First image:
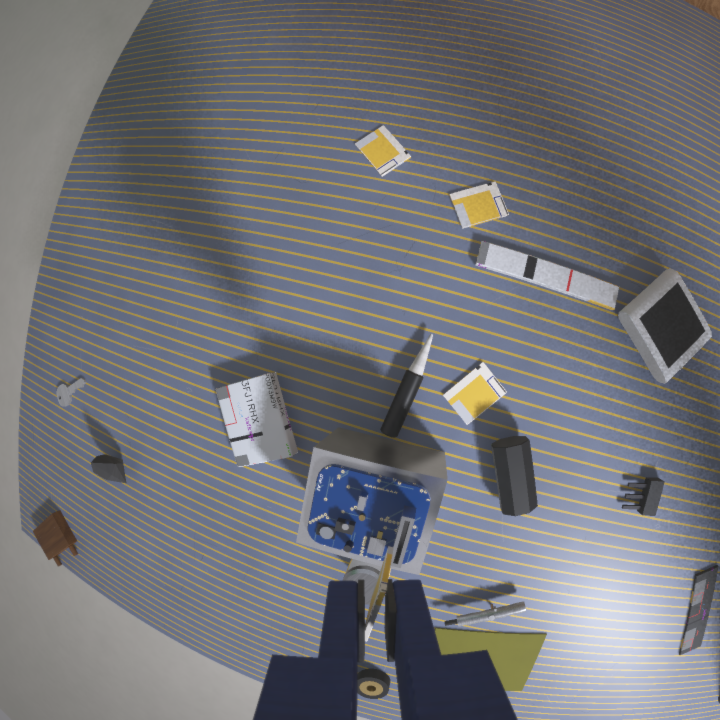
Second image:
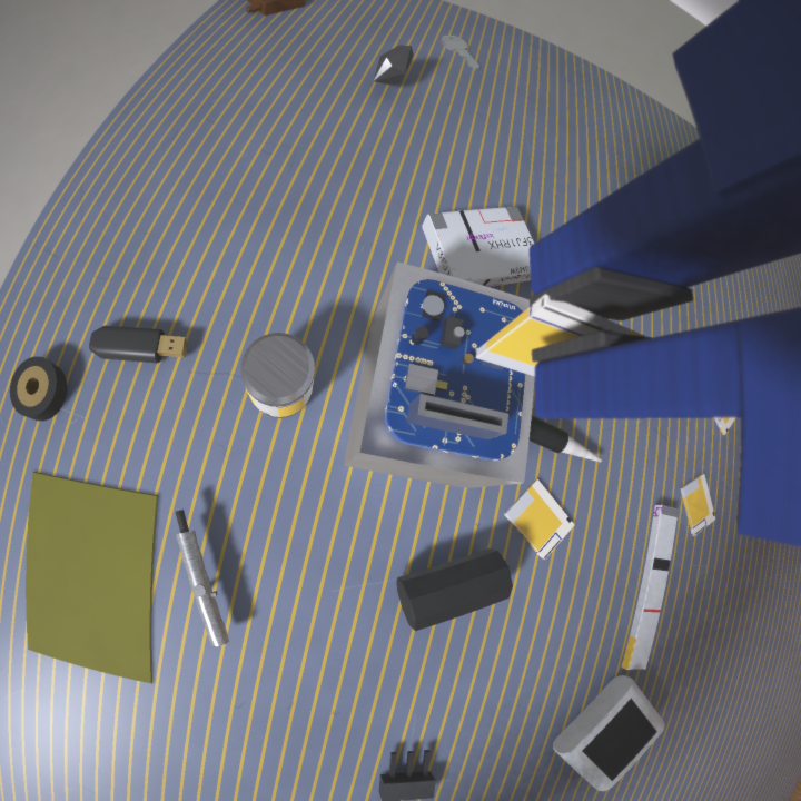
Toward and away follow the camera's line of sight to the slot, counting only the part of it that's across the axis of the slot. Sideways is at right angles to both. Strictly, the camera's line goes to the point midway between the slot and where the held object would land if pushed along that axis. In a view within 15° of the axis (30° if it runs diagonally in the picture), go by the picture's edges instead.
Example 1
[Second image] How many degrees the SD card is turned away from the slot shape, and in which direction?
2.8° clockwise
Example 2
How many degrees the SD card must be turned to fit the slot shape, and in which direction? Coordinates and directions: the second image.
2.8° counterclockwise
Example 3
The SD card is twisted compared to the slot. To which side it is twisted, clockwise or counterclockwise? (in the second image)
Clockwise
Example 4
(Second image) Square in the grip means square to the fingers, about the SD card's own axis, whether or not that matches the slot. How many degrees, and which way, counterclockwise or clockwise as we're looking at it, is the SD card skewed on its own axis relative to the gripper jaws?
14.5 degrees clockwise
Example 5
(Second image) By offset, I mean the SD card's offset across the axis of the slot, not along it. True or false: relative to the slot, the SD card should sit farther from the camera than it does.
False
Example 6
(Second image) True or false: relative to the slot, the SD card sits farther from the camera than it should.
True
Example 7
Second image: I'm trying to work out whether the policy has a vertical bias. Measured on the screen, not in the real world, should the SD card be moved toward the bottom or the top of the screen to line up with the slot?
Bottom
